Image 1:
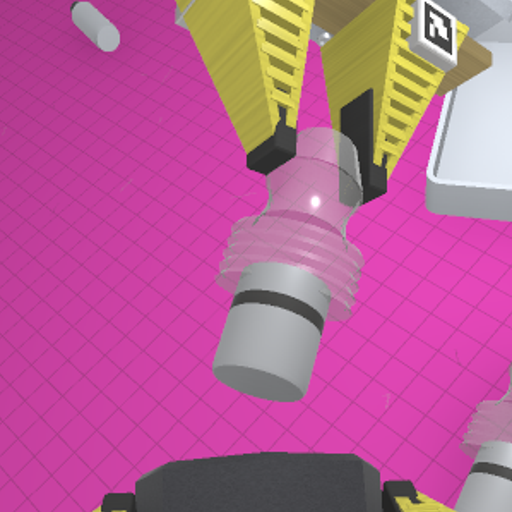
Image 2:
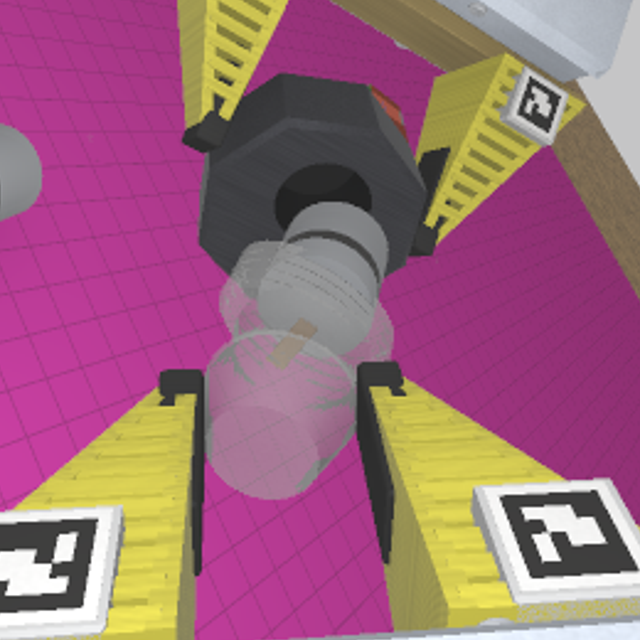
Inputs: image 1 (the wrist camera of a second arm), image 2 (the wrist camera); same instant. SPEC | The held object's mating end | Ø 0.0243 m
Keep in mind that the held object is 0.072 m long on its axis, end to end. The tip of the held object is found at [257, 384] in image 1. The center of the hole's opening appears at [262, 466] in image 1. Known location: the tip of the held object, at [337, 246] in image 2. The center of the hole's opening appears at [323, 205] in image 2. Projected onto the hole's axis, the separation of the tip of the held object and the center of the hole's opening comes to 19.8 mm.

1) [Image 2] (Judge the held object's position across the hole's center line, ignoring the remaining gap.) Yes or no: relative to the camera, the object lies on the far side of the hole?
No
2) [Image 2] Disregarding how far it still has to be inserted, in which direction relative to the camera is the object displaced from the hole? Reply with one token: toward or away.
toward
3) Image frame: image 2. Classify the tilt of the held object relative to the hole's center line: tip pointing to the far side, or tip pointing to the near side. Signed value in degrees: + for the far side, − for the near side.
+11
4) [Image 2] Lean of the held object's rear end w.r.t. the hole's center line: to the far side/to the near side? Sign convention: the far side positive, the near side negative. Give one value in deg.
-11
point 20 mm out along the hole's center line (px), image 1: [259, 385]
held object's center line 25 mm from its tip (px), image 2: [317, 301]
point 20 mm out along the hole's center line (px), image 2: [331, 252]
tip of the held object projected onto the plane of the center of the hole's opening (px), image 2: [328, 200]
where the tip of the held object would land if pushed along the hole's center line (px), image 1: [261, 465]
